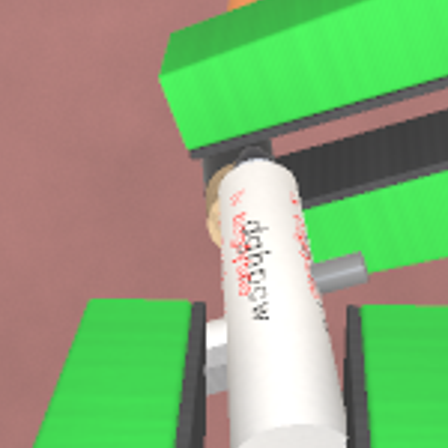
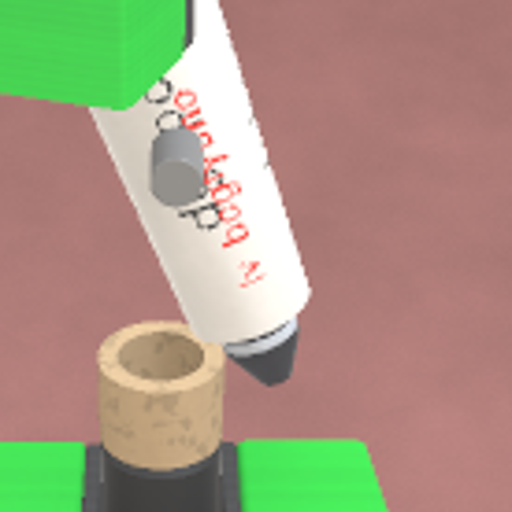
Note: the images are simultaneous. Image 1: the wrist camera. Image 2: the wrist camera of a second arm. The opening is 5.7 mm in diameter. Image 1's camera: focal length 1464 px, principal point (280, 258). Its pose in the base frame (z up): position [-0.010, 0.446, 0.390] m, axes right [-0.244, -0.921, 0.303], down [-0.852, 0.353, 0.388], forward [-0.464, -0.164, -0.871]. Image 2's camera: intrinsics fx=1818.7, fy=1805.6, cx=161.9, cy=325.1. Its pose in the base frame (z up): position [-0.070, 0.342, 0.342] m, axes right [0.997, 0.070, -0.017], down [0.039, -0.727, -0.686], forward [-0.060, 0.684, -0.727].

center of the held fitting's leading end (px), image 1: (252, 153)
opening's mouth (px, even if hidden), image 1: (247, 221)
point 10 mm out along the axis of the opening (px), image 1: (254, 265)
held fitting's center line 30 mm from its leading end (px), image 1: (283, 388)
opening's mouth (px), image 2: (161, 356)
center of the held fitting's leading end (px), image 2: (276, 376)
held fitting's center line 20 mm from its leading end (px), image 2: (170, 102)
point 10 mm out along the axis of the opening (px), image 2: (160, 225)
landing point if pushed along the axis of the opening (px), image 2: (276, 383)
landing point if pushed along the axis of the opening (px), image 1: (252, 151)
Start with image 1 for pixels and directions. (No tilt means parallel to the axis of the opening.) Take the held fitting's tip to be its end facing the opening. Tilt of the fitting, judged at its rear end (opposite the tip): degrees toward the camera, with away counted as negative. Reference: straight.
-20.6°
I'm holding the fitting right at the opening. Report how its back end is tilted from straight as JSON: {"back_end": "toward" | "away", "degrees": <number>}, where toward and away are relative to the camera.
{"back_end": "away", "degrees": 20.6}
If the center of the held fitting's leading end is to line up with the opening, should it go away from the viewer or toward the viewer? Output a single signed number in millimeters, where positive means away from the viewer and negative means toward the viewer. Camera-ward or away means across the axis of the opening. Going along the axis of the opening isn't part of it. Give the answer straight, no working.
7.8
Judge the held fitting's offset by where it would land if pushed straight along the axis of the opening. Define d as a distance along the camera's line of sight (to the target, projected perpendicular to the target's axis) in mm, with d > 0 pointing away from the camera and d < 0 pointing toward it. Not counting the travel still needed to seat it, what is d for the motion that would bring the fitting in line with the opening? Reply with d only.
7.8
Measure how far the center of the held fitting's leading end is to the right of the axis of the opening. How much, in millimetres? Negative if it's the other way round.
1.7
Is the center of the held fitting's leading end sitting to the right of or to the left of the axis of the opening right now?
right
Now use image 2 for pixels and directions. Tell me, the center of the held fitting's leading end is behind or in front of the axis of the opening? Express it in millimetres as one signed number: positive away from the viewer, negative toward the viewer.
-2.8
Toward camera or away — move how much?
2.8 mm away from the camera.
